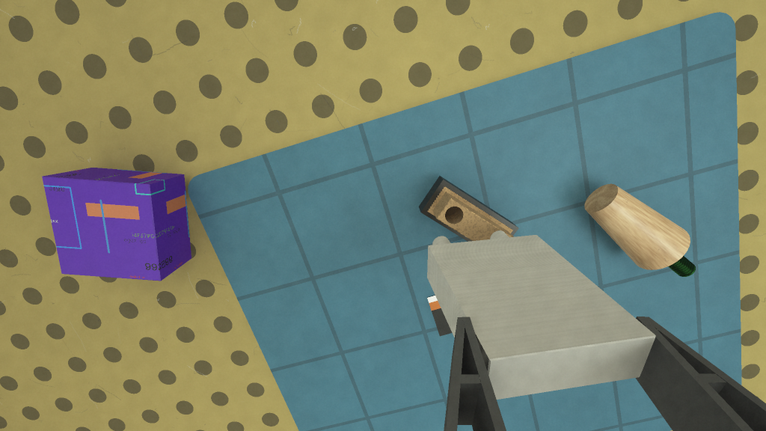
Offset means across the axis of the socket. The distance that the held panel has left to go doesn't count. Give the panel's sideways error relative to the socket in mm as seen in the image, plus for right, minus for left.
-5 mm
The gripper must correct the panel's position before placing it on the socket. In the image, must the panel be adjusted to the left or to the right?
To the right
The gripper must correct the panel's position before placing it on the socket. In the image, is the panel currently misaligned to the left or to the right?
To the left
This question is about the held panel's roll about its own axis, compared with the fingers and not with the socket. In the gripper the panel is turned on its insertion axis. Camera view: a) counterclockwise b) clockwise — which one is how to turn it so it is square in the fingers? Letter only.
b
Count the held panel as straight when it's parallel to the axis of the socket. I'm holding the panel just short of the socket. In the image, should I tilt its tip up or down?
Down
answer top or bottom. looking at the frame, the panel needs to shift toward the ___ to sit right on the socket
top
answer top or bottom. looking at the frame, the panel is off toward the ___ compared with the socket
bottom
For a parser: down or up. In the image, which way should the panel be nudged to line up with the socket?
up
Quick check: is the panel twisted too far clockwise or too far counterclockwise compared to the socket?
counterclockwise
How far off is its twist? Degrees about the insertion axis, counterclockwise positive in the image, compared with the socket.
+34
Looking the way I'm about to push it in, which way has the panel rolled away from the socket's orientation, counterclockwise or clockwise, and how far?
Counterclockwise, 34°.
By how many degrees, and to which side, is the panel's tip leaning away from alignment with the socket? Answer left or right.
9 degrees, left
